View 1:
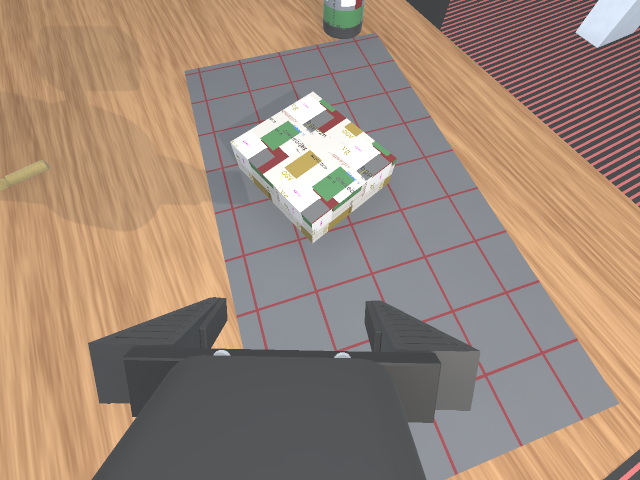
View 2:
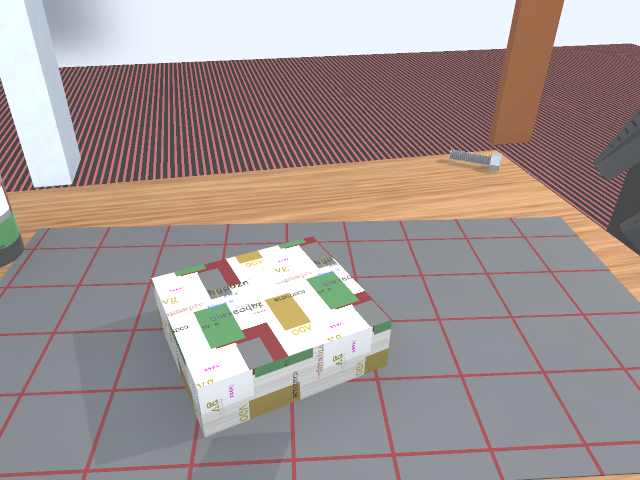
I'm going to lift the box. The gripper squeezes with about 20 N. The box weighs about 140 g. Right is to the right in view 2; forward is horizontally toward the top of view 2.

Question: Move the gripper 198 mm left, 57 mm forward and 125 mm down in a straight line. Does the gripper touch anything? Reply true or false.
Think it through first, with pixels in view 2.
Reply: Path of the gripper's tip: (613, 201) to (232, 318)
Height above the table: 140 mm to 15 mm
After 187 mm, a finger hits the box at (317, 272).
Answer: true
